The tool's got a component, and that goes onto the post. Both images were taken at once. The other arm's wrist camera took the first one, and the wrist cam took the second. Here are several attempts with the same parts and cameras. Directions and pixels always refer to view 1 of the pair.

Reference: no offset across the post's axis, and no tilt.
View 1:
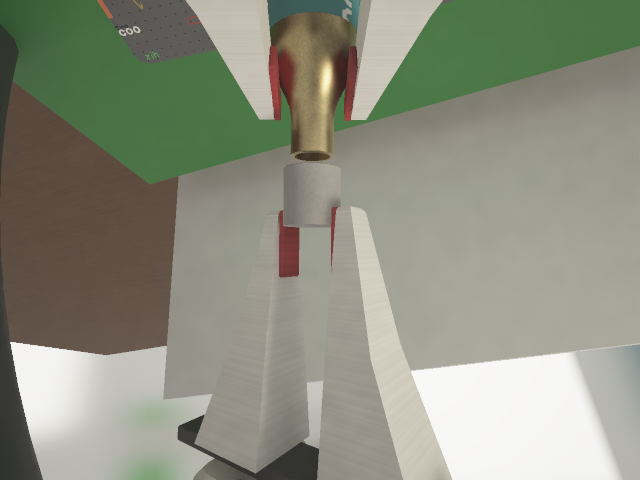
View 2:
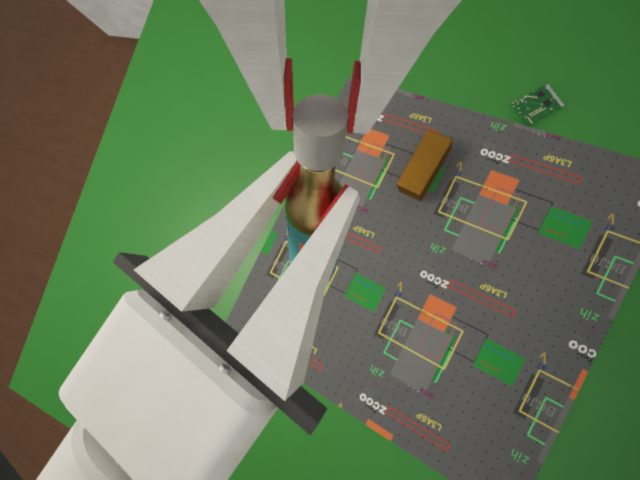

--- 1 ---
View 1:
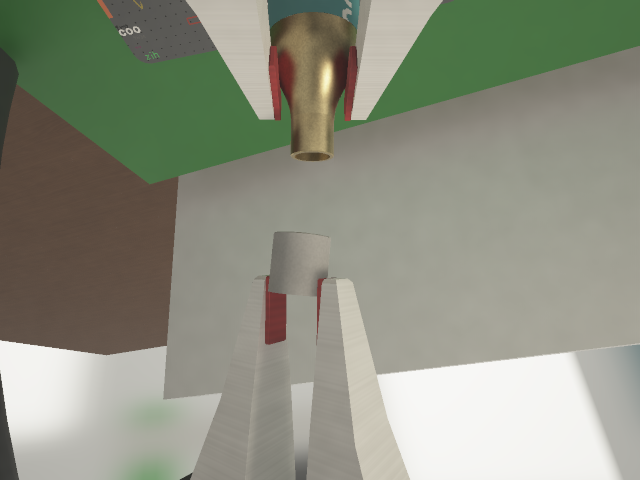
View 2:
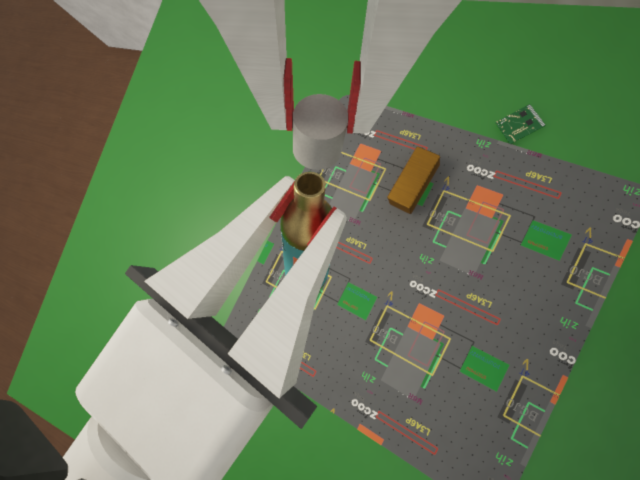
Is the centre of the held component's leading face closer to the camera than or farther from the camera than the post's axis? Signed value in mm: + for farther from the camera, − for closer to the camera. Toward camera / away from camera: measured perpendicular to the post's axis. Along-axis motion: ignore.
-0.2

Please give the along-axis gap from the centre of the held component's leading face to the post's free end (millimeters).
25.8 mm

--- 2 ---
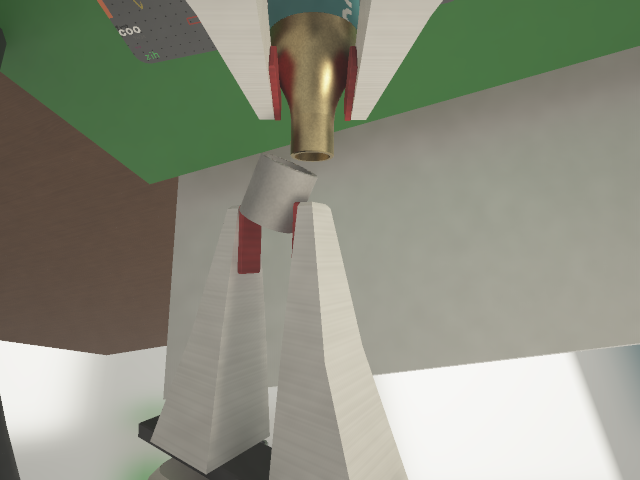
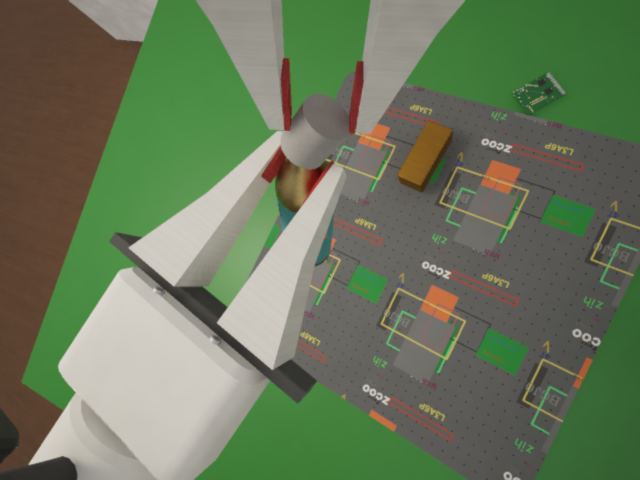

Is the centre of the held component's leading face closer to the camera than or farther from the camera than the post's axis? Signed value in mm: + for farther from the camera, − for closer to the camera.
-8.3

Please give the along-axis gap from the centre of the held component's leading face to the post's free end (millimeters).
4.4 mm
